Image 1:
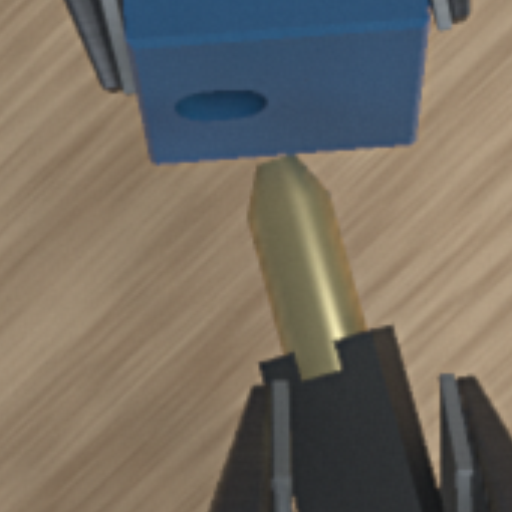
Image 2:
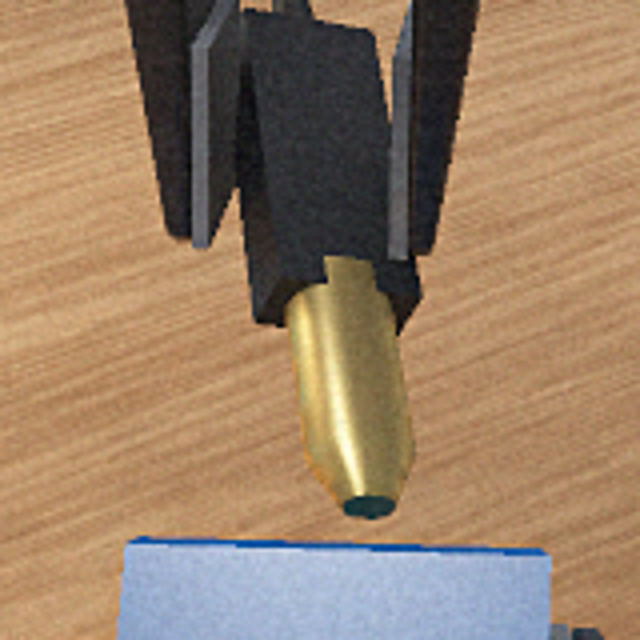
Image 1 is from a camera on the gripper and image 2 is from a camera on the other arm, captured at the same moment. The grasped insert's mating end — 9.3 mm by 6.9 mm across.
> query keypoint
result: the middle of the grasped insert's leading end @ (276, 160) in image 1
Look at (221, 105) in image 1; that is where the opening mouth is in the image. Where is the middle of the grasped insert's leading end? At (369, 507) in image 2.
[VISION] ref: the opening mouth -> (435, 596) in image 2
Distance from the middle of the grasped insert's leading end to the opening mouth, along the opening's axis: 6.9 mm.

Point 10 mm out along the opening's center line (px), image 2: (439, 472)
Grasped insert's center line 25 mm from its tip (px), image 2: (330, 260)
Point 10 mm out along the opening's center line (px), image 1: (226, 192)
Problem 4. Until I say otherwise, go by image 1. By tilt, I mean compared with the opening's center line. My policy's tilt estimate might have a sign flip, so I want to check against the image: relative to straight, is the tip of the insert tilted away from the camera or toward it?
The tip is tilted toward the camera.
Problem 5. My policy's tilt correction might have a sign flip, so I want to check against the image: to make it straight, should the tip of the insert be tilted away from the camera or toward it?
The tip should be tilted away from the camera.
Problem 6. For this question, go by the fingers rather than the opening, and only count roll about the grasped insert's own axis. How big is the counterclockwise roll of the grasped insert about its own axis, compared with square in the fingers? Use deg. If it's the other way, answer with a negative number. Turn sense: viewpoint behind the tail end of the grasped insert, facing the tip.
24
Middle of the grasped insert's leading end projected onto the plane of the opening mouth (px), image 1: (271, 101)
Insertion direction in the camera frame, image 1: [-0.09, -0.86, 0.50]
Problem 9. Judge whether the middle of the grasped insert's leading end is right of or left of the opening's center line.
Right
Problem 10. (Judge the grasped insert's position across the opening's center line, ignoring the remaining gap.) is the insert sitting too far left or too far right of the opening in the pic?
too far right
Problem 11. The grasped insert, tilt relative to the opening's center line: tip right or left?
Left
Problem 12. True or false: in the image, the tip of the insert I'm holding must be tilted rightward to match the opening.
True
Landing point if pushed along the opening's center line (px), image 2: (365, 593)
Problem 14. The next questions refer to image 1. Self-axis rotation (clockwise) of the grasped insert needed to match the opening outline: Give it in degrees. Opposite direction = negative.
26
